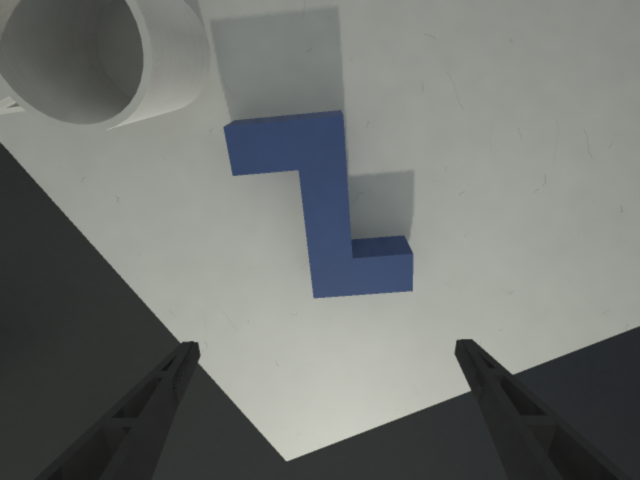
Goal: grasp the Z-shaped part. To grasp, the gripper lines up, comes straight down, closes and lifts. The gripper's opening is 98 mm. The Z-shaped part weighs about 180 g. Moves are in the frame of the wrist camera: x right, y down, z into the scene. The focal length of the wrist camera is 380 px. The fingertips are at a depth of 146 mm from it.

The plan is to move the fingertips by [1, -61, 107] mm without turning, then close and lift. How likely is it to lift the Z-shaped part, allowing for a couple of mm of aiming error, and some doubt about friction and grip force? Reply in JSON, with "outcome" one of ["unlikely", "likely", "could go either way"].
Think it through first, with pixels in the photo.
Open fingertips: [252, 210] and [399, 208]
Their height above the table: 25 mm
Way in: clear.
The fingers overlap it by 7 mm from their tips.
Width at the pads: 30 mm
Once gripped, the pads press on it head-on.
Weight: about 180 g
Center of mass: [326, 208], 2 mm horizontally from the middle of where it's gripped
The pads can hold that.
Answer: {"outcome": "likely"}

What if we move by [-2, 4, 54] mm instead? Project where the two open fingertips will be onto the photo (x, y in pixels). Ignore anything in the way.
[229, 326] and [415, 324]

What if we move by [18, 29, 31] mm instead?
[258, 392] and [470, 391]

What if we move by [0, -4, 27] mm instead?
[218, 323] and [434, 320]

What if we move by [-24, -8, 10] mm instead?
[148, 323] and [387, 320]
